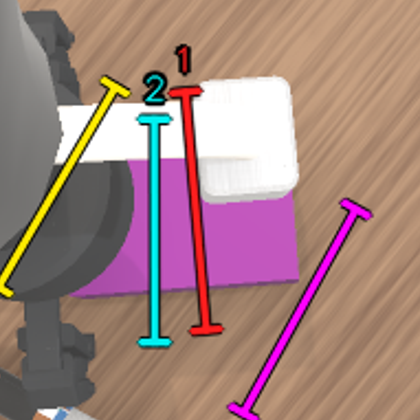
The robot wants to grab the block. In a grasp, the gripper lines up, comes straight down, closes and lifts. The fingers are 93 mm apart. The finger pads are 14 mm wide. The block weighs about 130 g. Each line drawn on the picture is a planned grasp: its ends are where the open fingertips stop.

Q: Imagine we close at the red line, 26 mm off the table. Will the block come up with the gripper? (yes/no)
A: yes
